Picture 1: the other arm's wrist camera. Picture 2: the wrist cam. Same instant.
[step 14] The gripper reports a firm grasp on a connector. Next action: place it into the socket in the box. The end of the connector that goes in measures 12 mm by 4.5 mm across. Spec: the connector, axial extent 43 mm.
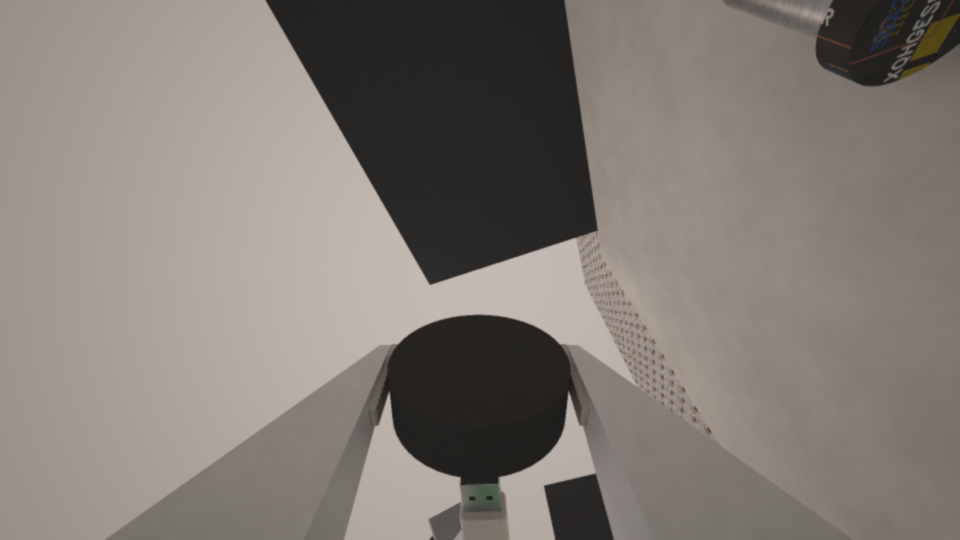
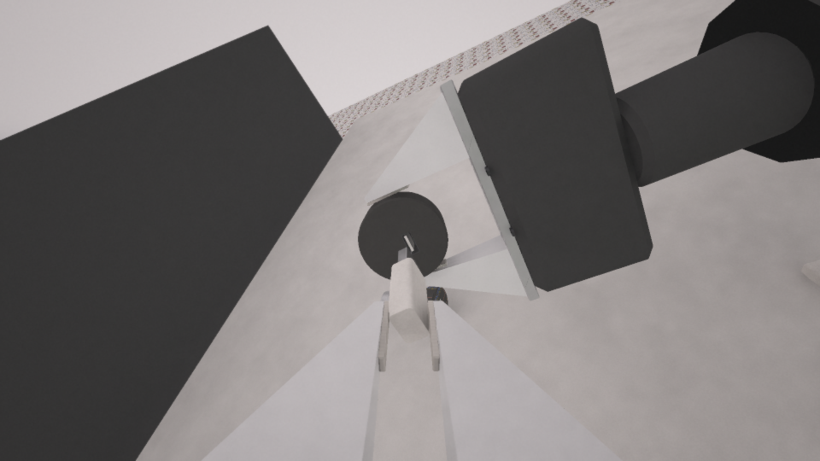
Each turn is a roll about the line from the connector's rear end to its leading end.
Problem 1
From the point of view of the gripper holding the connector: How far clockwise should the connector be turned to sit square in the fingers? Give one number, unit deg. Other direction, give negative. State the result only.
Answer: 28
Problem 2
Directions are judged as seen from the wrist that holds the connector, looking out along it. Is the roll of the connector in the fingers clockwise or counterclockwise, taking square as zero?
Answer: Counterclockwise
